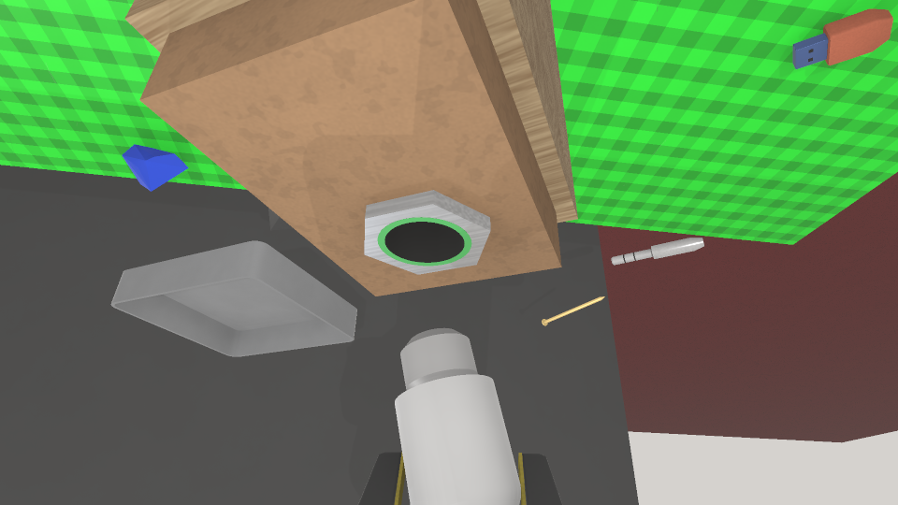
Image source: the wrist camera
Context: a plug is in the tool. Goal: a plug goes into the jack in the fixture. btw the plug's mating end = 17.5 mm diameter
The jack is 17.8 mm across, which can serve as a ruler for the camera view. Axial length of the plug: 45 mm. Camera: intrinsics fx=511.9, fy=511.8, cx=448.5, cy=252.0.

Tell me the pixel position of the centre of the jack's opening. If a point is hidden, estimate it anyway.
[424, 243]

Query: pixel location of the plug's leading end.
[433, 338]

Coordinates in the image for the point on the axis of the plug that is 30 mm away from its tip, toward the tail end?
[459, 464]

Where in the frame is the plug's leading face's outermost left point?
[409, 342]

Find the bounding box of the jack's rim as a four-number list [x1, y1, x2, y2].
[384, 221, 464, 262]

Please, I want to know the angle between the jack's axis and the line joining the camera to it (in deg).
59 deg

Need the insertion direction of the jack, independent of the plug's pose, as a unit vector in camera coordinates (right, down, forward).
[0.02, -0.87, 0.50]

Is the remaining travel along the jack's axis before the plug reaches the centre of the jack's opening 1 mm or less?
no

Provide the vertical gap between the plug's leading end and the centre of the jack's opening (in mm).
14 mm

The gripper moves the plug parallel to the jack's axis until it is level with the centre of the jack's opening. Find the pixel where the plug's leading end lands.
[435, 289]

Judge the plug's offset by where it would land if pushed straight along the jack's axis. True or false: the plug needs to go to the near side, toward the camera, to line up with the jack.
True

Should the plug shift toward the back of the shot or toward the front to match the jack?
Toward the front

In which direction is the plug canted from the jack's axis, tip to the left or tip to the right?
left

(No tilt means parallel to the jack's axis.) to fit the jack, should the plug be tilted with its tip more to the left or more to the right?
right

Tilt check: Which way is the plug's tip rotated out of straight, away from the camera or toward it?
The tip is rotated 2° away from the camera.

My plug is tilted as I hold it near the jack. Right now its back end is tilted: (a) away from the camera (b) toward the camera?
b
